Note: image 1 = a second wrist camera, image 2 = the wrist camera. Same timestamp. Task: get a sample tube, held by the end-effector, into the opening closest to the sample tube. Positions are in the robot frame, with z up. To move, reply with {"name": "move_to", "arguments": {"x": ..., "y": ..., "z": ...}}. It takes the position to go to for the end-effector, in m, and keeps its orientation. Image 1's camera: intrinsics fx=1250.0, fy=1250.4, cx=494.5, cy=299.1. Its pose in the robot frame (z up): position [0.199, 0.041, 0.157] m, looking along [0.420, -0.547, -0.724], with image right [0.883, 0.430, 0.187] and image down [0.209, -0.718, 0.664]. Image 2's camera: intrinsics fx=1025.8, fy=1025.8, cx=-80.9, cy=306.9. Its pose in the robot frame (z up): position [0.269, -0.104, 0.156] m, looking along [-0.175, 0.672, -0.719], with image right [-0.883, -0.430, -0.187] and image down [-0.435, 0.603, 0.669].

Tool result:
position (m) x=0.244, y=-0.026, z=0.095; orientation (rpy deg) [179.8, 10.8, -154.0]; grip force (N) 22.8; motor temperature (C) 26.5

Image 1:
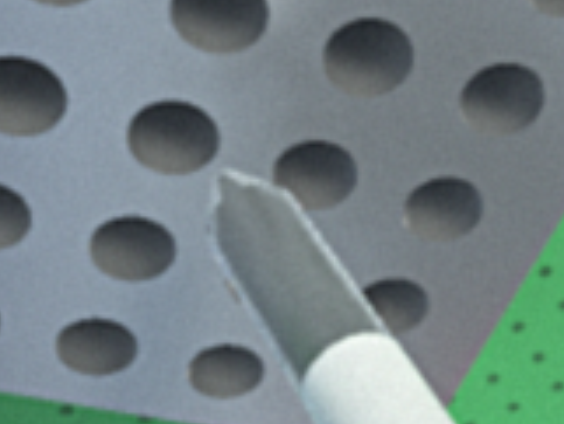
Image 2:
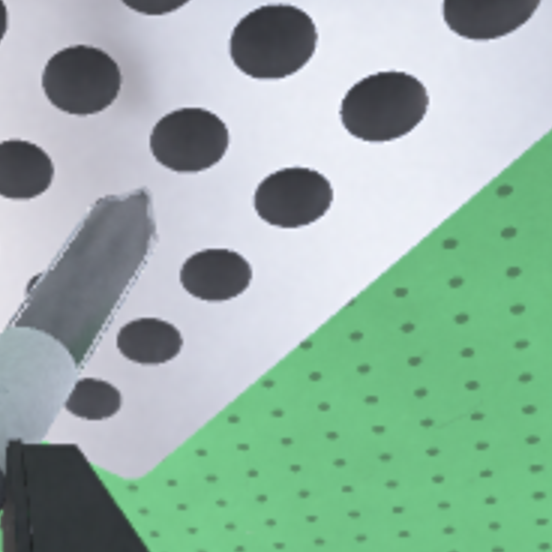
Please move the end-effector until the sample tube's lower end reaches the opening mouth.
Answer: {"name": "move_to", "arguments": {"x": 0.240, "y": -0.030, "z": 0.084}}
